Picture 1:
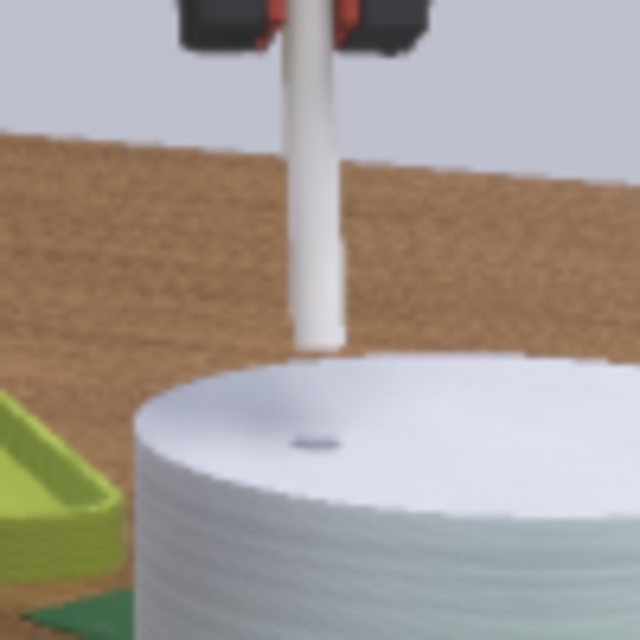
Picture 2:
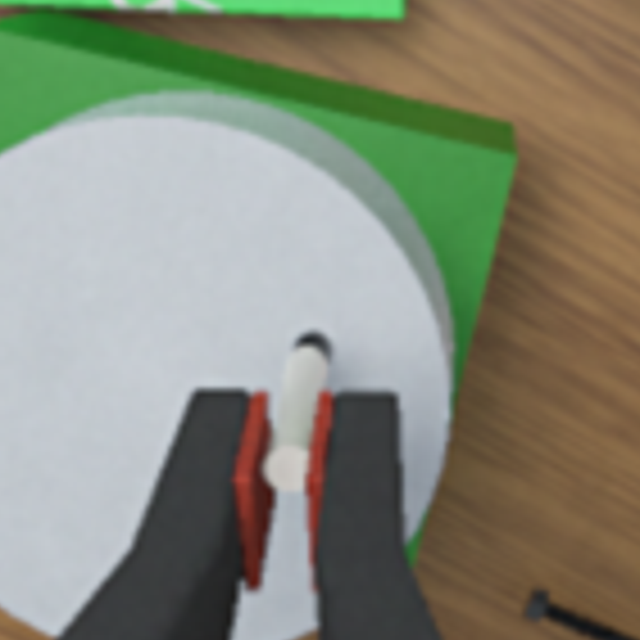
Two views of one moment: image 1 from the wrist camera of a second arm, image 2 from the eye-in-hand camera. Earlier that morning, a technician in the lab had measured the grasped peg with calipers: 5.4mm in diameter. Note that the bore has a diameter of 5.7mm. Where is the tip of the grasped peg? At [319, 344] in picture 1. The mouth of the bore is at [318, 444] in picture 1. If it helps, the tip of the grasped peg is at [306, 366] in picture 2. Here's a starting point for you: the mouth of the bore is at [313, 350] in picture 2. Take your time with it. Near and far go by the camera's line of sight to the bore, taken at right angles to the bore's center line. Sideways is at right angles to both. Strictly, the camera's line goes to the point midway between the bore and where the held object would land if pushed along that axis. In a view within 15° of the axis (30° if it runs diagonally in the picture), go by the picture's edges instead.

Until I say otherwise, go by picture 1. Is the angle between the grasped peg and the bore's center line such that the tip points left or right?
right

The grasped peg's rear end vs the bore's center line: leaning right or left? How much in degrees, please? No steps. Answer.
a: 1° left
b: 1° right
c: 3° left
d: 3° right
c

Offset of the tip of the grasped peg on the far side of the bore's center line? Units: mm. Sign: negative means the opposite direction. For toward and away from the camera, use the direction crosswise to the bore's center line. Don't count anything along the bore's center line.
-0.8
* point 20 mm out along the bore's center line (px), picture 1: [322, 261]
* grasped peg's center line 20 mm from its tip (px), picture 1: [312, 158]
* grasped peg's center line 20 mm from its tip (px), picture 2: [299, 409]
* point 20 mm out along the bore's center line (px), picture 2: [298, 390]
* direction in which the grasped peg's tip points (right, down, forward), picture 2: [-0.04, -0.29, 0.96]
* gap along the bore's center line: 11.1 mm
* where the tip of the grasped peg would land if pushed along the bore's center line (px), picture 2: [314, 345]
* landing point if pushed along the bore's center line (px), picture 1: [317, 445]
